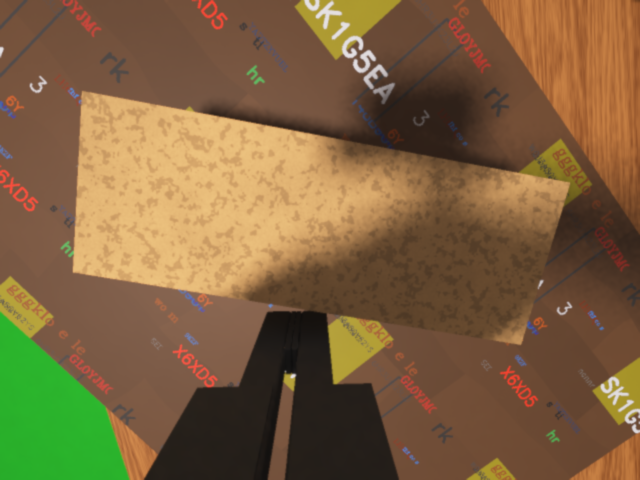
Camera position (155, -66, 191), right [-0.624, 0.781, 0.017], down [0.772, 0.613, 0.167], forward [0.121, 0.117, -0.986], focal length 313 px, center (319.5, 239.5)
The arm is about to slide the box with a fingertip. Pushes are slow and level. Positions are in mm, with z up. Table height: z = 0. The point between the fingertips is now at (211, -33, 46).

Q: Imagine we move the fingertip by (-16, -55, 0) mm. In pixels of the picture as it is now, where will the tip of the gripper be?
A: (223, 225)

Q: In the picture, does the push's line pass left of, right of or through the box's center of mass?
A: Left of it

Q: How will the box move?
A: It slides, and turns clockwise by about 20° (seen from above).
